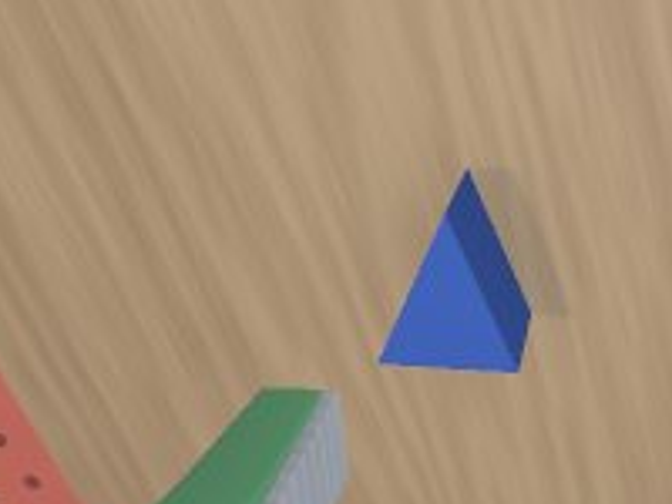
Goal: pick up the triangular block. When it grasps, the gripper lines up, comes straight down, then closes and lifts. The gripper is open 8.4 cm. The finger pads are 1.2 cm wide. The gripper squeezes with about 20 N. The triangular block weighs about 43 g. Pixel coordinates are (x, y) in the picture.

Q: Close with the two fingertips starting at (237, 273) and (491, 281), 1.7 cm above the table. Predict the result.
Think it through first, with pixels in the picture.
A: Way in: a finger hits the triangular block at (486, 331).
Answer: A finger hits the triangular block on the way in.
